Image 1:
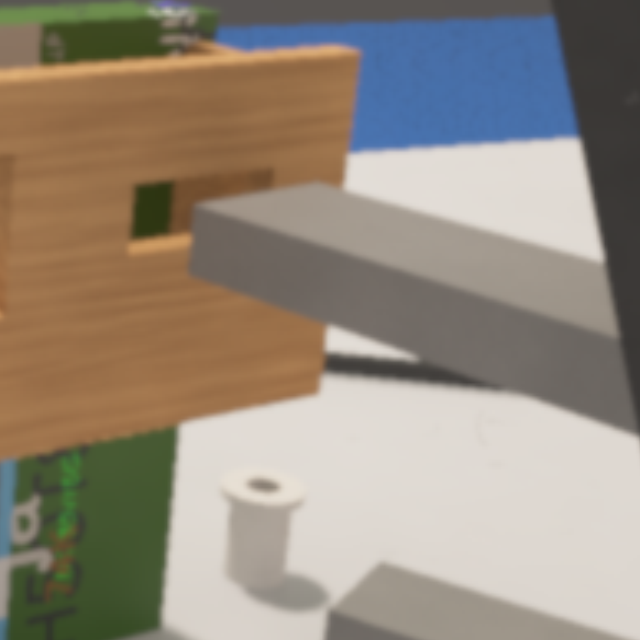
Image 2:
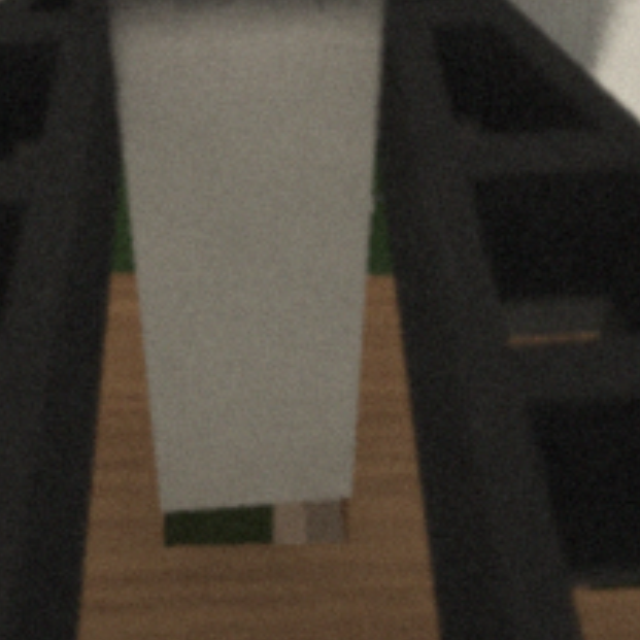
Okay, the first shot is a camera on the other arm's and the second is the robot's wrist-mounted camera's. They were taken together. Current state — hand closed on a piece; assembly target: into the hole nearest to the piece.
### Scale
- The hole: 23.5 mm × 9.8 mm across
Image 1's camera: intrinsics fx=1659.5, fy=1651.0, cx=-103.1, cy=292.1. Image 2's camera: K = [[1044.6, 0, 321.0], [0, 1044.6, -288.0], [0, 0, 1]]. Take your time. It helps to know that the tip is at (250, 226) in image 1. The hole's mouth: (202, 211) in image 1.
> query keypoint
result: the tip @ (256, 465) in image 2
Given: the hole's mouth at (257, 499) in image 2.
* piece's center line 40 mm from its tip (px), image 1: (522, 312)
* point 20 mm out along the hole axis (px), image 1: (307, 251)
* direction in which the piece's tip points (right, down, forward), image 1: [-0.59, -0.27, 0.76]
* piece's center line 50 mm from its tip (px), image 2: (251, 206)
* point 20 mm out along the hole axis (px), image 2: (274, 413)
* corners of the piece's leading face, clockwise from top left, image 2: (171, 438), (338, 426), (344, 494), (168, 507)
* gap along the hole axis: 8 mm
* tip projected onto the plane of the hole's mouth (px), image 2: (249, 499)
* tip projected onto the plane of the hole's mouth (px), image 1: (208, 210)

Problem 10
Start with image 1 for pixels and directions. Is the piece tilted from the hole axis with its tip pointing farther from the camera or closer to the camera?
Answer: closer

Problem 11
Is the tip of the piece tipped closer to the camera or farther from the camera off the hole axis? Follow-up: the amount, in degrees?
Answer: closer, 6°

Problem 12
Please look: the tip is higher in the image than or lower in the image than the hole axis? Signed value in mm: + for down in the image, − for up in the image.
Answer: 0

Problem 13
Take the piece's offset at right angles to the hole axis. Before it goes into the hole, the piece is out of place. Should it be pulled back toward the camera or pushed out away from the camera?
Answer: Pulled back

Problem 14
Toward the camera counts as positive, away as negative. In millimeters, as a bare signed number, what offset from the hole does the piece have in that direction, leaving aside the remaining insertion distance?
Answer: -1

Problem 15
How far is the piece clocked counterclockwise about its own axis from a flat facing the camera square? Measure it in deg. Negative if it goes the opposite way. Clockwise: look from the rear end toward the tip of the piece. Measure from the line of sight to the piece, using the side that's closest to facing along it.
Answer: +20

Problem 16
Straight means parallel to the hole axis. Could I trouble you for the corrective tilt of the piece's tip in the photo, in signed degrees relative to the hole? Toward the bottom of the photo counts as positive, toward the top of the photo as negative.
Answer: -2°

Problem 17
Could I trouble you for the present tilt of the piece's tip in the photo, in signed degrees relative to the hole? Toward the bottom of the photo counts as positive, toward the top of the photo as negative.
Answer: +2°

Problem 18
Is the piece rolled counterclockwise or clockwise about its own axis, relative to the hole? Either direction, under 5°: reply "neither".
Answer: neither
